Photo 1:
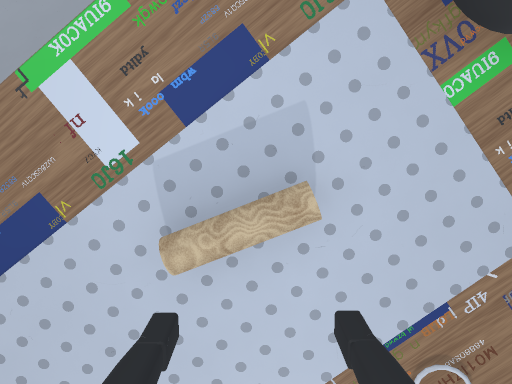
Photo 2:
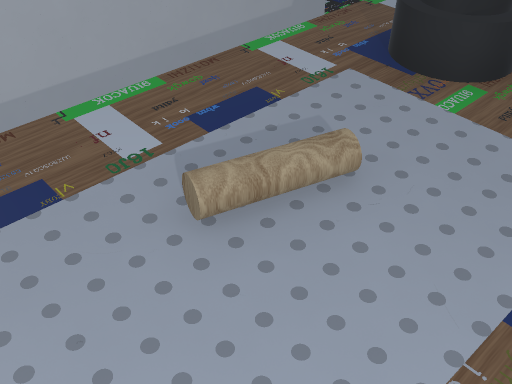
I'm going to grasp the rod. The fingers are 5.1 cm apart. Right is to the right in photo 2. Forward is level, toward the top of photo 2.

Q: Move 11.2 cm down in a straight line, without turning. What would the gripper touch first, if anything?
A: The rod
